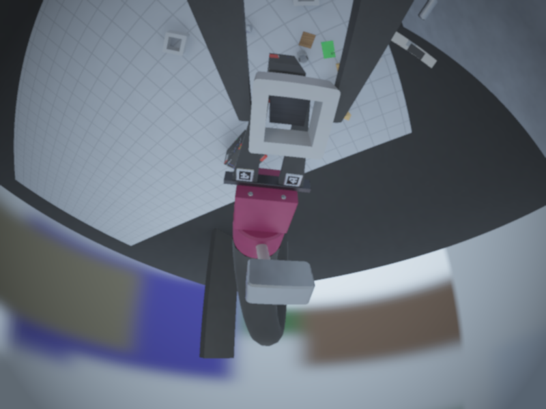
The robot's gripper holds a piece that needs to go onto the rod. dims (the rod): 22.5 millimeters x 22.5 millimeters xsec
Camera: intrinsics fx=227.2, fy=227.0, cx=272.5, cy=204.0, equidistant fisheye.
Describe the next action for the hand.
It's lined up and straight, so guide it straight on.
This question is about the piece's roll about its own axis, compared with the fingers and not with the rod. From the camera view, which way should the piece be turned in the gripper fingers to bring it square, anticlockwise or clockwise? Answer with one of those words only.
anticlockwise
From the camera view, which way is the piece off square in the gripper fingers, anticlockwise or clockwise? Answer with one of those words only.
clockwise
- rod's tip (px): (289, 108)
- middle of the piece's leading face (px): (289, 109)
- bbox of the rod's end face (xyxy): [269, 89, 310, 126]
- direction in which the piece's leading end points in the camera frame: [-0.01, -0.71, 0.70]
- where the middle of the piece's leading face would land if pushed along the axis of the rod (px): (289, 107)
